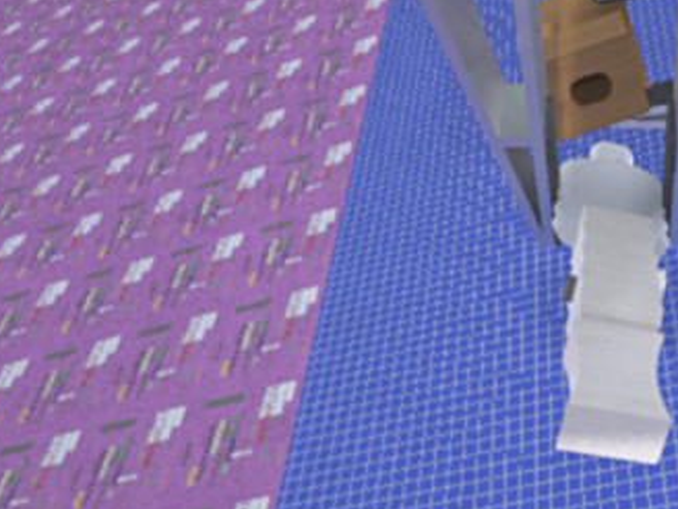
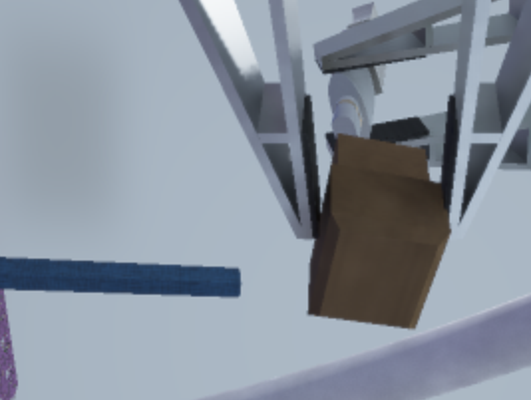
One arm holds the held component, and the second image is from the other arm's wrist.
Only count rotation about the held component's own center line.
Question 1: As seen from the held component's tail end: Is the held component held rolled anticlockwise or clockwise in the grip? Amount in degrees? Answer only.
clockwise, 13°
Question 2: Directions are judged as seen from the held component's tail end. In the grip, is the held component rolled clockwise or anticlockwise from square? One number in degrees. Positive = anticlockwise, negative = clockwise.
-13
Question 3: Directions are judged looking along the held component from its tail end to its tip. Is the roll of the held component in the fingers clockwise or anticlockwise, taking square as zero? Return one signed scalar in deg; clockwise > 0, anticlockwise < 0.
13
